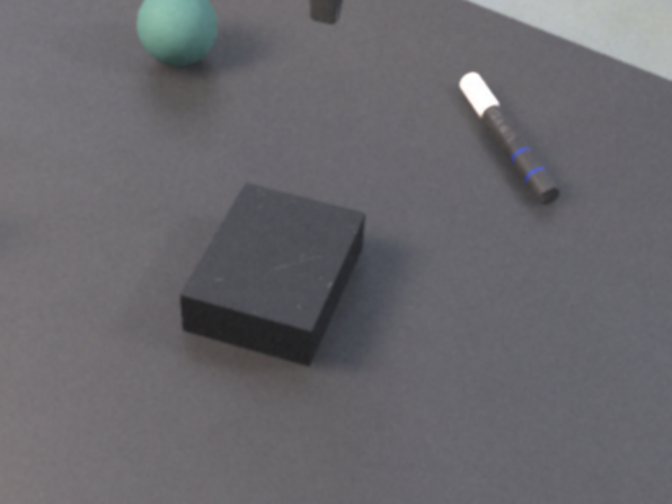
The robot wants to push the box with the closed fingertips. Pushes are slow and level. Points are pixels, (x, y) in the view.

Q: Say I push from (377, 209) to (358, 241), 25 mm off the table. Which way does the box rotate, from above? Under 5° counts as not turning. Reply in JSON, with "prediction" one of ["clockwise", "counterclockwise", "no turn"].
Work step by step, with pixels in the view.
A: In the view, it goes mostly down.
The center of mass is at (276, 270). Projected to the push's height, it's at (276, 262).
The push's line passes right of the center of mass.
Pushing down, right of the center of mass, turns it clockwise.
Answer: {"prediction": "clockwise"}
